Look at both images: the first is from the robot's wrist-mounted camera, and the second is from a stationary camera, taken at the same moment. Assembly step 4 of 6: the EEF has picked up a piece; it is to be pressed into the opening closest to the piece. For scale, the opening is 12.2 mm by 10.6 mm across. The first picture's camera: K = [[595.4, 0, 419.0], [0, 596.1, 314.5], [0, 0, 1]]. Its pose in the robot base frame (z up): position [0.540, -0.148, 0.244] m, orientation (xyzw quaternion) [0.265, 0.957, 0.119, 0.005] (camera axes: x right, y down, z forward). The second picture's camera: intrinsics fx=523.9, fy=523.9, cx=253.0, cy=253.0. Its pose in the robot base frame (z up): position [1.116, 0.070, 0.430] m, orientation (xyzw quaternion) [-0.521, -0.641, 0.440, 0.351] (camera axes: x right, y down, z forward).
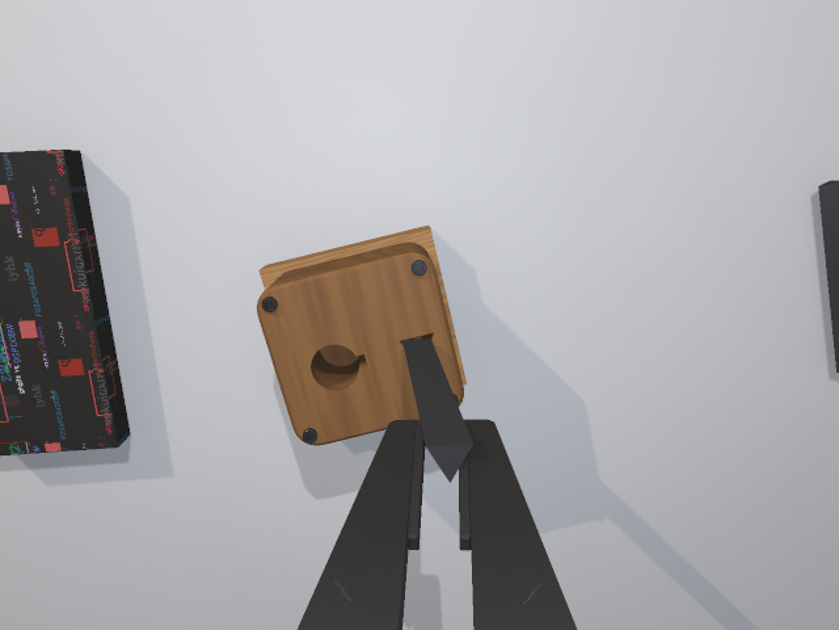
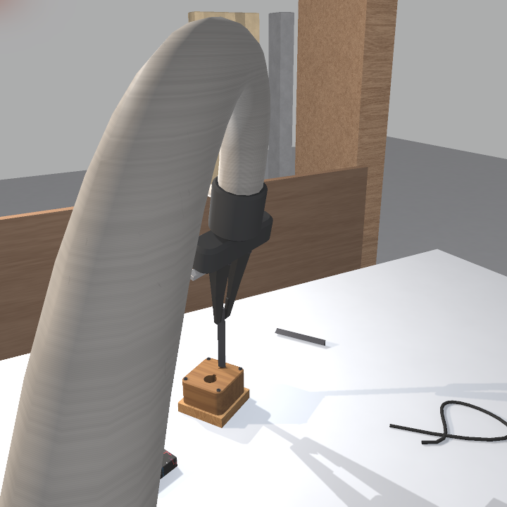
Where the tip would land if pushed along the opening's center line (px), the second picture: (222, 367)
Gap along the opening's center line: 2.0 mm
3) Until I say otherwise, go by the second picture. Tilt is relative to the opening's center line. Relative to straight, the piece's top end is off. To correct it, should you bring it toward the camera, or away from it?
toward
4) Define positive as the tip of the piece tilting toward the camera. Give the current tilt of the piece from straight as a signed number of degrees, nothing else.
2
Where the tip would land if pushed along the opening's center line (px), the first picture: (416, 345)
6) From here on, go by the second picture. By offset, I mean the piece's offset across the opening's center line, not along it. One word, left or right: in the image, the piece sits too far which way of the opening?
left
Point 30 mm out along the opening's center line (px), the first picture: (424, 375)
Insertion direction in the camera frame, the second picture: [0.01, 0.93, 0.37]
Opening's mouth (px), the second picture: (223, 367)
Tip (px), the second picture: (222, 365)
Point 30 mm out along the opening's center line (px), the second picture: (222, 346)
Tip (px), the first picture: (416, 347)
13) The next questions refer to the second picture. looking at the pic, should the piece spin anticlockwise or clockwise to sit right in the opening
anticlockwise
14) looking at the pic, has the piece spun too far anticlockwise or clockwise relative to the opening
clockwise
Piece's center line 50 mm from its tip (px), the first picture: (432, 400)
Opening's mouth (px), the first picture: (419, 347)
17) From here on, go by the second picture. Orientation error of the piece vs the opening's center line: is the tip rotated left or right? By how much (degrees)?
Left, 1°
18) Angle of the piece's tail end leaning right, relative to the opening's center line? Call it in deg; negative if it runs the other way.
1
